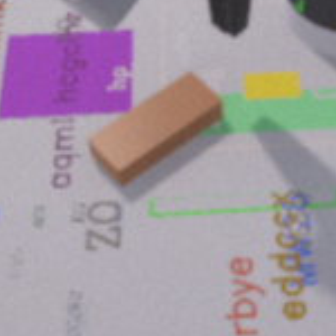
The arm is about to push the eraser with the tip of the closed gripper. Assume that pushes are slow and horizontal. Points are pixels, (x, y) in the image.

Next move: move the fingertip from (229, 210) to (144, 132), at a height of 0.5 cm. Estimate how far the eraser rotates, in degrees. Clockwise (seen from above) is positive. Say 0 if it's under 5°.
24
